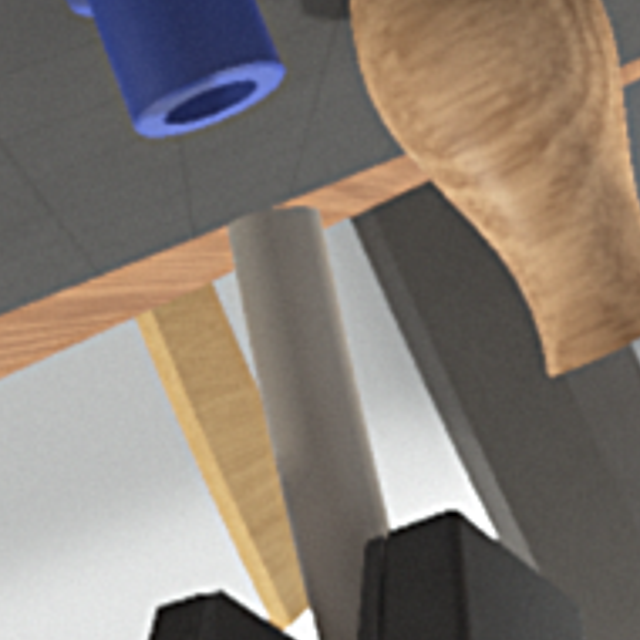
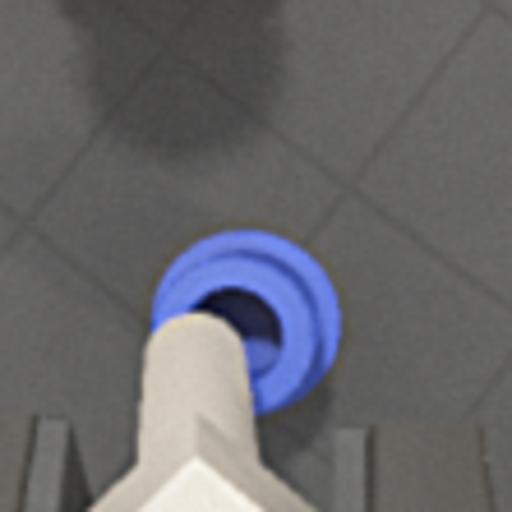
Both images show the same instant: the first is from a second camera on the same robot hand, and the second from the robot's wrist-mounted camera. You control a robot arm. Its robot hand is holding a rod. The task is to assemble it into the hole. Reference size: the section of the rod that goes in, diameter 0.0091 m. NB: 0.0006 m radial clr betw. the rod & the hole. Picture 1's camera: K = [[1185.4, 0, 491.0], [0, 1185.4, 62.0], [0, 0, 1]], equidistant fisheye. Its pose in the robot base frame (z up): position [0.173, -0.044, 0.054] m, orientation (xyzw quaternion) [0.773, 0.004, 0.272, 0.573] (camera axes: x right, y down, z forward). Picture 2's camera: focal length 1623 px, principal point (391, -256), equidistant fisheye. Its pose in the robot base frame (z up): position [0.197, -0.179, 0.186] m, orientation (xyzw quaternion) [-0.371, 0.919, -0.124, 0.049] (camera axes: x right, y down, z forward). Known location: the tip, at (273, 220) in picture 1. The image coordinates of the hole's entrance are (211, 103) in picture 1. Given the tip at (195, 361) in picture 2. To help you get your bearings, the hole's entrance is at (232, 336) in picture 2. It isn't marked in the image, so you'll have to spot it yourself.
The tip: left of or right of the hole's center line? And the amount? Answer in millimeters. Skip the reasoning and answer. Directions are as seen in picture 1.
1.2 mm right
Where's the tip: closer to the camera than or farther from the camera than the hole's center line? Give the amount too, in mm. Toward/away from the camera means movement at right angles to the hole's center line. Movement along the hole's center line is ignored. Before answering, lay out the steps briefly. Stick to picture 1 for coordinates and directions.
Tip at (273, 220), hole at (211, 103)
Gap along the axis ≈ 13.6 mm
Pushed straight in, it lands at (220, 93)
Its miss has a component of 5.1 px closer to the camera
Scale that way ≈ 2.6 px/mm
Offset = 5.1 / 2.6 = 2.0 mm
Answer: 2.0 mm closer
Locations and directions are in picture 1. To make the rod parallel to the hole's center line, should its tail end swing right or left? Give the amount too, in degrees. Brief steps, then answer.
Tip at (273, 220)
30 mm back along its center line: (340, 528)
If it were straight, that would be at (401, 506)
The difference has a component of 63.8 px left
At about 10.66 px/mm, that's 63.8 / 10.66 = 6.0 mm
Its tail end leans asin(6.0 / 30) = 12° that way, so its tip points right
Answer: 12 degrees right
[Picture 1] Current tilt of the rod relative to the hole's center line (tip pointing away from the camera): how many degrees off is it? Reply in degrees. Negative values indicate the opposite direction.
+5
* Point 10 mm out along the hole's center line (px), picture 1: (248, 194)
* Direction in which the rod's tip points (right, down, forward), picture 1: [-0.24, -0.92, 0.32]
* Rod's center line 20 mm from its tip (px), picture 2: (197, 433)
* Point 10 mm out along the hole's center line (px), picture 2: (222, 346)
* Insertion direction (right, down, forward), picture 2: [0.00, 0.26, 0.96]
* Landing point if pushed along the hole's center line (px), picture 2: (211, 346)
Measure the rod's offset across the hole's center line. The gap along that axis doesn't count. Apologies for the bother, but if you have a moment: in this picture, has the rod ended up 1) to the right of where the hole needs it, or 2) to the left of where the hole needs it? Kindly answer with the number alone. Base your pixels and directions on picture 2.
2
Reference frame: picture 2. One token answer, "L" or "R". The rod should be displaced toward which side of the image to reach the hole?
R
